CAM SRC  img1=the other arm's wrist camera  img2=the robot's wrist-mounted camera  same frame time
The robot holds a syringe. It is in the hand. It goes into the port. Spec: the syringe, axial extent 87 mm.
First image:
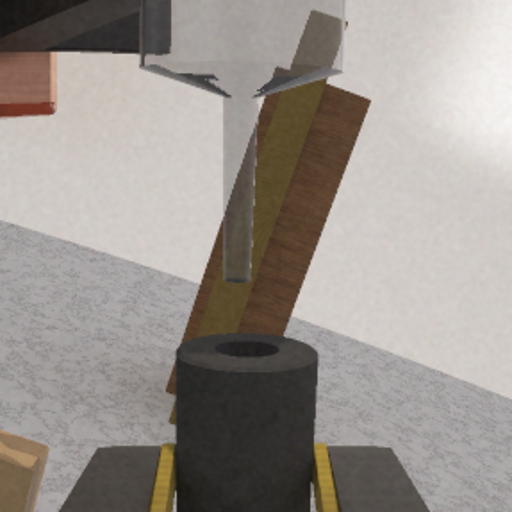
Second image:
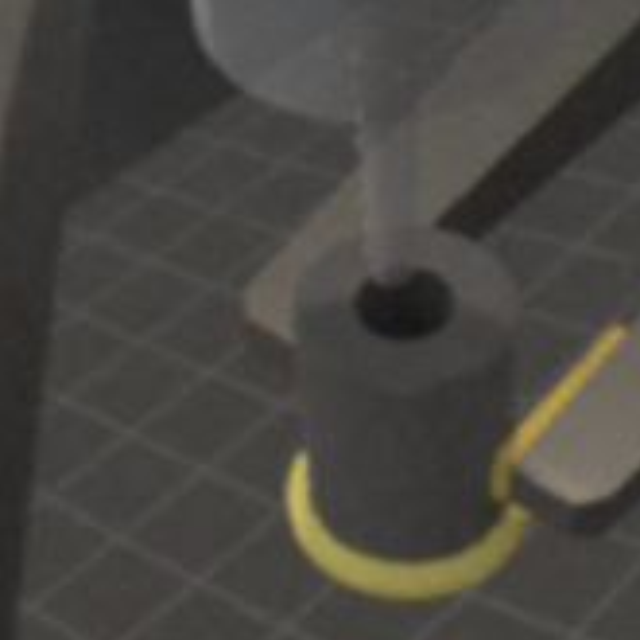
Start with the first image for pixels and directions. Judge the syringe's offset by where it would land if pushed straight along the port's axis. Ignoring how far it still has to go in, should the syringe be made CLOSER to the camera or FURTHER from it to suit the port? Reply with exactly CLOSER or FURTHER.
CLOSER
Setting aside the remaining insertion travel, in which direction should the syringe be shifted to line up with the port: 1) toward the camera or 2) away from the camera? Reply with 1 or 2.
1
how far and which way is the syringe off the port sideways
1.2 mm left
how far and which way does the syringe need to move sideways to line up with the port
1.2 mm right
